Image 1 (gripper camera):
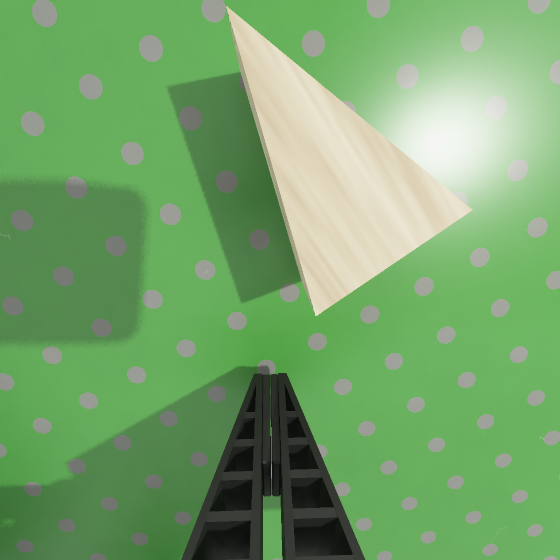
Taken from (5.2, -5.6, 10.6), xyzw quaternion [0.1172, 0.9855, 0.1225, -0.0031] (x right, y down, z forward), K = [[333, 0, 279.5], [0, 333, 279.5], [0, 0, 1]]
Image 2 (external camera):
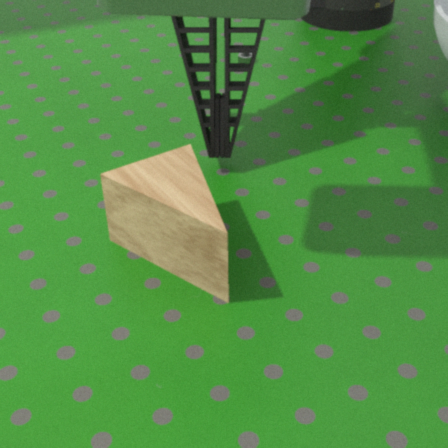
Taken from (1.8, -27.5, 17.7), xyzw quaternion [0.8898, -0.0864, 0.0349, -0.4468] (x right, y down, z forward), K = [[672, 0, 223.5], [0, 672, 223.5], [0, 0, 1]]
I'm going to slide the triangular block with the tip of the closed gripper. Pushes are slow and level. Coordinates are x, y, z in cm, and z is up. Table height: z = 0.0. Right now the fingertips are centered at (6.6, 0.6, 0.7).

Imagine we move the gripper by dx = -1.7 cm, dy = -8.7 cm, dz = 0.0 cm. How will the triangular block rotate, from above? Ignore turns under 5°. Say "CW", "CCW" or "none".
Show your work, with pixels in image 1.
The push goes from (270, 391) to (255, 102).
In image 1, it goes mostly up.
The center of mass is at (329, 190). Projected to the push's height, it's at (323, 191).
The push's line passes left of the center of mass.
Pushing up, left of the center of mass, turns it clockwise.
Answer: CW
